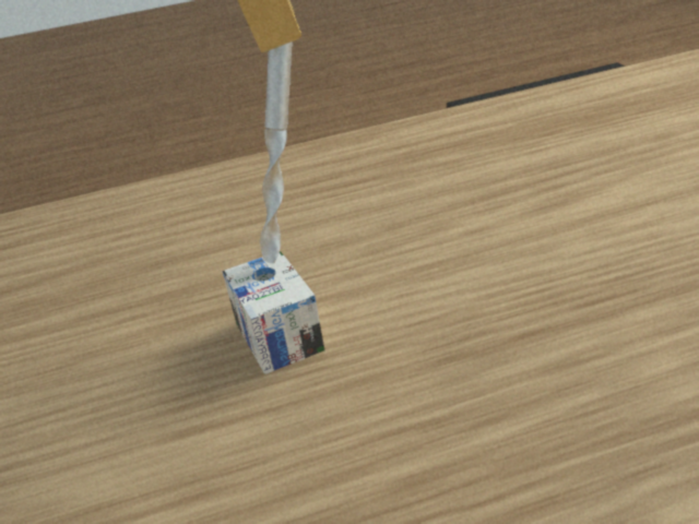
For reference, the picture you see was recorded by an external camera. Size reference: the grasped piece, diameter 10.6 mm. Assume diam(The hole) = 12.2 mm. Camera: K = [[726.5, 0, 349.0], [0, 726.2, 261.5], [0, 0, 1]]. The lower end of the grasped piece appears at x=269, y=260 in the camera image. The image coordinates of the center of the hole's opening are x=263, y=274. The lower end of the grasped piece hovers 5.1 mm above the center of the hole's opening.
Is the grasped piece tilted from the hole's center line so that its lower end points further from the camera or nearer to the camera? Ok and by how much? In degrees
Nearer, 14°

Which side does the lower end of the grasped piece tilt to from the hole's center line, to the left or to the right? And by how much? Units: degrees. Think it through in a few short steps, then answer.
Lower end at x=269, y=260
50 mm back along its center line: x=274, y=161
If it were straight, that would be at x=249, y=170
The difference has a component of 26.9 px to the right
At about 2.13 px/mm, that's 26.9 / 2.13 = 12.6 mm
Its upper end leans asin(12.6 / 50) = 15° that way, so its lower end points to the left
So: Left, 15°

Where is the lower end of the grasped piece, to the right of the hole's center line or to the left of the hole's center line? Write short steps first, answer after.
Lower end at x=269, y=260, hole at x=263, y=274
Gap along the axis ≈ 5.1 mm
Pushed straight in, it lands at x=271, y=268
Its miss has a component of 8.2 px to the right
Scale that way ≈ 2.01 px/mm
Offset = 8.2 / 2.01 = 4.1 mm
So: Right

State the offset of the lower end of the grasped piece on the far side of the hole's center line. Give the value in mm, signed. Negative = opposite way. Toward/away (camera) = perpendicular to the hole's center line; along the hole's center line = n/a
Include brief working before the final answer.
Lower end at x=269, y=260, hole at x=263, y=274
Gap along the axis ≈ 5.1 mm
Pushed straight in, it lands at x=271, y=268
Its miss has a component of 3.6 px further from the camera
Scale that way ≈ 1.07 px/mm
Offset = 3.6 / 1.07 = 3.4 mm
So: 3.4
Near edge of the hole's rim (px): x=265, y=280
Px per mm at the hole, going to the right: 2.0
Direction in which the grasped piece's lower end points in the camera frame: [-0.08, 0.95, 0.29]
